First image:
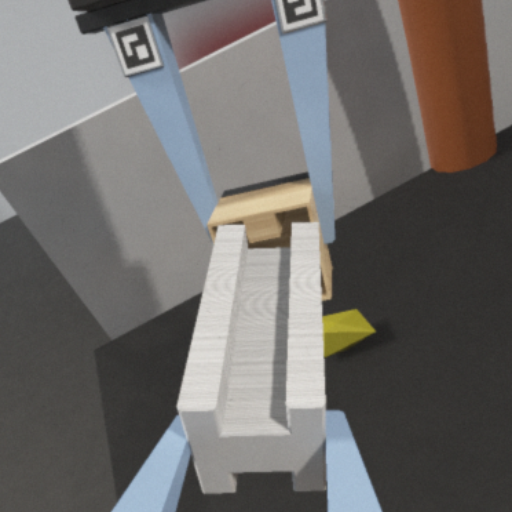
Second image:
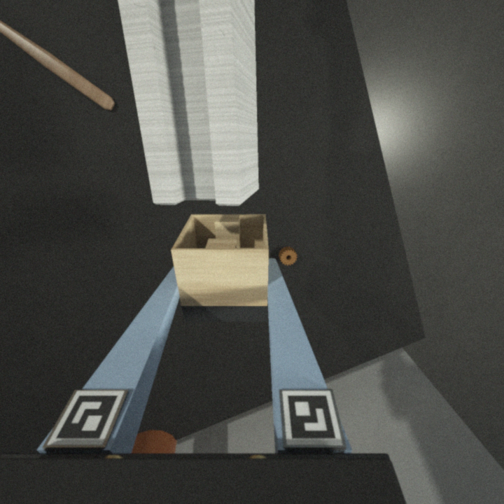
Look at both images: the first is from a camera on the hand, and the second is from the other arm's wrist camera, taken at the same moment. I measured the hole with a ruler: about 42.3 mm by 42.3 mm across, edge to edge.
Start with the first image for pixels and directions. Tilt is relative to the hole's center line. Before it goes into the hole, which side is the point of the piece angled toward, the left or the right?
It's angled toward the left.

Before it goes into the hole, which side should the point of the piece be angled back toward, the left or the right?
It should be angled back toward the right.

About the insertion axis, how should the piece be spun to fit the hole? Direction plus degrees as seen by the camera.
CCW 11°

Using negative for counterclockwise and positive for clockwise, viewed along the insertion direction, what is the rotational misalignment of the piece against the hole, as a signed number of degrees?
+11°

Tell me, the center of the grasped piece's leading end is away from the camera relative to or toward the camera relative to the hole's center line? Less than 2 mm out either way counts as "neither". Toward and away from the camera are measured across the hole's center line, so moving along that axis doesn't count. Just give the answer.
toward

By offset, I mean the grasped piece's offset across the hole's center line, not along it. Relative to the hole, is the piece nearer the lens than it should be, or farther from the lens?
Nearer

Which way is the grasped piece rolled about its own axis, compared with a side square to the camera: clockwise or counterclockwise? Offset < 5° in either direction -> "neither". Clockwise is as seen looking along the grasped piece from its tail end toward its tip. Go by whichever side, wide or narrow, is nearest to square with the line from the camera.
counterclockwise

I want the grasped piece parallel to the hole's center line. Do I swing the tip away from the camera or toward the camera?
away

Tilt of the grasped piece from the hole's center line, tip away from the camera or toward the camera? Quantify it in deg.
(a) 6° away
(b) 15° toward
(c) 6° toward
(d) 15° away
c

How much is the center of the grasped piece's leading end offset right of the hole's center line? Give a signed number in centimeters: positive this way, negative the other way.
0.07
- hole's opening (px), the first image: x=271, y=263
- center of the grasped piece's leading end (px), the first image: x=272, y=267
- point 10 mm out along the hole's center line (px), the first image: x=269, y=273
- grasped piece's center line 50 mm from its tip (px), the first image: x=266, y=345
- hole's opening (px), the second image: x=224, y=229
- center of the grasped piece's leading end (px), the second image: x=211, y=196
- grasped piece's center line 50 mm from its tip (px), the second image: x=200, y=72
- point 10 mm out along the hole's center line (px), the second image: x=223, y=211
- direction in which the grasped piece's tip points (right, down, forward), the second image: [0.03, 0.92, 0.39]
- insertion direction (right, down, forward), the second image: [0.01, 0.87, 0.50]
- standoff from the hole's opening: 2.01 cm
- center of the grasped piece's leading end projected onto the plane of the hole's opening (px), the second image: x=215, y=235
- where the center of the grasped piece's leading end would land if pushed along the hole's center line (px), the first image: x=277, y=247

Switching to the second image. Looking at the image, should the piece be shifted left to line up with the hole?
No

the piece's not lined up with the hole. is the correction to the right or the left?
to the right

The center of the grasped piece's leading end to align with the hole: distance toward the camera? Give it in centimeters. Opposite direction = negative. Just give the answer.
-0.60

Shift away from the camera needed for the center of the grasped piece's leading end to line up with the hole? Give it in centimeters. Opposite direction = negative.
0.60

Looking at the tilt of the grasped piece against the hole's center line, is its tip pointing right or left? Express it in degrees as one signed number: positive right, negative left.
0

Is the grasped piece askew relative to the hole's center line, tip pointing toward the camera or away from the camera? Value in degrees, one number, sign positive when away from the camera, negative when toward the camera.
-7

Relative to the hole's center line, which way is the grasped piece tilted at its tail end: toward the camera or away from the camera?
away
